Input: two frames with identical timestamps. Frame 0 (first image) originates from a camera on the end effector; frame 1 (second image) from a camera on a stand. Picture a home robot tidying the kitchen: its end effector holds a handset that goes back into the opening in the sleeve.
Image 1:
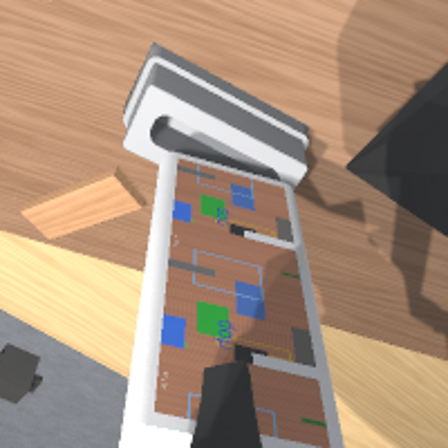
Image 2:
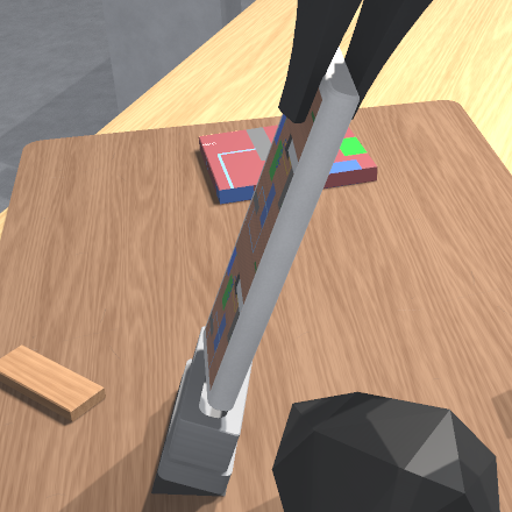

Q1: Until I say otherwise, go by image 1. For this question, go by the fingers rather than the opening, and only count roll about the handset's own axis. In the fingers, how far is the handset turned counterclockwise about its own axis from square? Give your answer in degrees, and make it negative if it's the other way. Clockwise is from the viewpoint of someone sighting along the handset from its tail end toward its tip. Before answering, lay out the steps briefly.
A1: Across its tip, its midline runs from x=163, y=162 to x=288, y=197
Square in the fingers, that would run from x=164, y=196 to x=292, y=163
So it's rolled about 32° clockwise
Answer: -32
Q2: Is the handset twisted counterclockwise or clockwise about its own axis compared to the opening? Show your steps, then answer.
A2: Across its tip, its midline runs from x=163, y=162 to x=288, y=197
Matched to the opening, that would run from x=167, y=150 to x=283, y=208
So it's rolled about 11° counterclockwise
Answer: counterclockwise
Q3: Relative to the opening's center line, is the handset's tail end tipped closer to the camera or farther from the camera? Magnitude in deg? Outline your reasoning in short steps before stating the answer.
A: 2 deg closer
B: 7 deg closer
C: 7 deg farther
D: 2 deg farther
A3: If it were straight, the handset would be seen about 27° from end-on
It's seen about 25° from end-on
Its tail end leans 27 - 25 = 2° closer to the camera, so its tip points farther from the camera
Answer: A
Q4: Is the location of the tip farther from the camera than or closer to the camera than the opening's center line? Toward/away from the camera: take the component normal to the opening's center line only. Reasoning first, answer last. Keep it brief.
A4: Image 1: tip at x=227, y=180, opening at x=216, y=157
Image 2: tip at x=216, y=370, opening at x=219, y=376
Let g be the gap along the axis, d the offset away from image 1's camera, and s the offset to the right in image 1
s ≈ 3.9 mm
In image 1 it looks 7.3 mm out along the axis: 0.43 g + 0.9 d - 0.02 s = 7.3
In image 2 it looks 1.9 mm out along the axis: 0.77 g - 0.33 d - 0.54 s = 1.9
Solving: g = 7.2 mm, d = 4.7 mm
Answer: farther
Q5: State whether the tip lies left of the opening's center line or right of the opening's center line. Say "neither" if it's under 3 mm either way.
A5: right
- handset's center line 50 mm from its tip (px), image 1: x=229, y=256
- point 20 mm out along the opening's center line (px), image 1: x=215, y=185
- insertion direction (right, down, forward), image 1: [0.02, -0.70, 0.71]
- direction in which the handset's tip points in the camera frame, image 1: [0.01, -0.67, 0.74]
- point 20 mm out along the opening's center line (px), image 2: x=232, y=338
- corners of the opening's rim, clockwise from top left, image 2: x=214, y=337, x=240, y=344, x=226, y=420, x=197, y=412
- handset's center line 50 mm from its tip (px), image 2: x=256, y=268
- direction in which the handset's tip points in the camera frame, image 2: [-0.29, 0.76, 0.58]
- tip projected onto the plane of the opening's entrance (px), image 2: x=212, y=384
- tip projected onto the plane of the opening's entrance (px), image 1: x=227, y=170
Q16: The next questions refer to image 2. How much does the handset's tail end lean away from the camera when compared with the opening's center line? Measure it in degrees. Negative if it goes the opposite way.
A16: 1
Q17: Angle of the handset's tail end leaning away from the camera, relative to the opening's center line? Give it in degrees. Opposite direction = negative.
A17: 1
